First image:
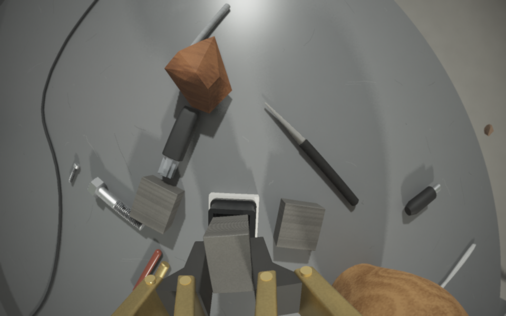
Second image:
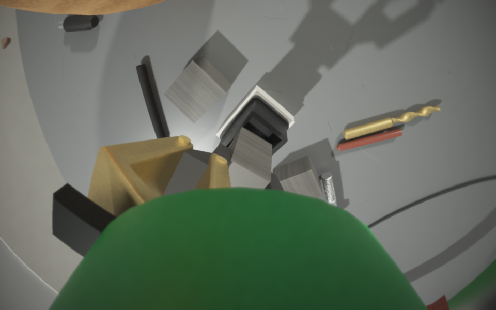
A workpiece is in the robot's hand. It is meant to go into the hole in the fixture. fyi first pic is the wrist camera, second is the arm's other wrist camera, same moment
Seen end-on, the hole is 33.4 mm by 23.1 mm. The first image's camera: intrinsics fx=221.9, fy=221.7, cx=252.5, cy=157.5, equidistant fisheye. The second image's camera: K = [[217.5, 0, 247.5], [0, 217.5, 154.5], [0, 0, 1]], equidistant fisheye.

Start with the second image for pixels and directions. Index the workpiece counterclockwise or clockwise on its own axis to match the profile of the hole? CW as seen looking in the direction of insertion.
clockwise
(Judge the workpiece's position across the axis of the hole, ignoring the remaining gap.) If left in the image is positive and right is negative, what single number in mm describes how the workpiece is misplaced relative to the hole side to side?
+2.9 mm
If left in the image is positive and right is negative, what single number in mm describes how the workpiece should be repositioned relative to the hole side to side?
-2.9 mm
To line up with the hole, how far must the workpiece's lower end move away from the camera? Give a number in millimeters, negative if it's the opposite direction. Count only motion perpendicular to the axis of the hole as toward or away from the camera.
-1.5
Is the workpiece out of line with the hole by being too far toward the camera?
No
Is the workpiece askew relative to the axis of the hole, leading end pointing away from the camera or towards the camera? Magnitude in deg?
0 deg
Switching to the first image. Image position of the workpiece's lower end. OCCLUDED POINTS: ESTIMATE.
(233, 240)
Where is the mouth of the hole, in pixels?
(230, 239)
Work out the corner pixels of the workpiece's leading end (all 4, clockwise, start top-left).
(213, 217), (247, 214), (252, 261), (219, 263)
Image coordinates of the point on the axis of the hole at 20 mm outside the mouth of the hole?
(228, 251)
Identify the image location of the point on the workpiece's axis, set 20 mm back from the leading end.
(231, 253)
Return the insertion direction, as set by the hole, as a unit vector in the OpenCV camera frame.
[-0.04, 0.00, 1.00]
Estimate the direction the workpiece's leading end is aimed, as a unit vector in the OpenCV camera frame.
[-0.04, 0.00, 1.00]
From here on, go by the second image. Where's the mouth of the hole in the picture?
(250, 146)
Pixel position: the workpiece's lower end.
(243, 154)
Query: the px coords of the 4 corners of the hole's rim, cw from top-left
(253, 116), (281, 140), (247, 172), (220, 152)
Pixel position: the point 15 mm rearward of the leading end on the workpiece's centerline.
(240, 169)
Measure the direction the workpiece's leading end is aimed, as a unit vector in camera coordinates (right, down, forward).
[0.11, -0.53, 0.84]
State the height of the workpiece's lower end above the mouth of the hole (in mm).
8.2
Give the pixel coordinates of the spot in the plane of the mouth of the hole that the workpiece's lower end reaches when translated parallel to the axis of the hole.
(245, 147)
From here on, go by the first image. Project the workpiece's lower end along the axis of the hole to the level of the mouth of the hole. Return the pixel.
(233, 235)
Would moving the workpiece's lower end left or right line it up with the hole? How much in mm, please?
1.5 mm left
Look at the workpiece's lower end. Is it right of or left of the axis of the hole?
right
